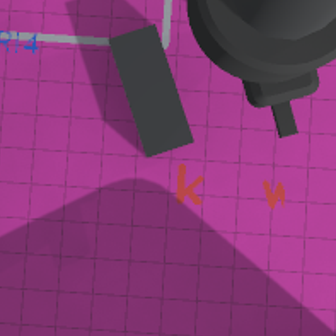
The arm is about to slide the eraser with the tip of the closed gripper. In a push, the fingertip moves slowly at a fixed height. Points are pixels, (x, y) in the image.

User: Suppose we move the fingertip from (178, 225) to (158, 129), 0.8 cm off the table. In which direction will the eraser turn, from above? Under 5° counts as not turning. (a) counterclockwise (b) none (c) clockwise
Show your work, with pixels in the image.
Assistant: In the image, it goes mostly up.
The center of mass is at (150, 91).
The push's line passes through the center of mass.
Pushing up, through the center of mass, slides it with almost no turn.
Answer: b
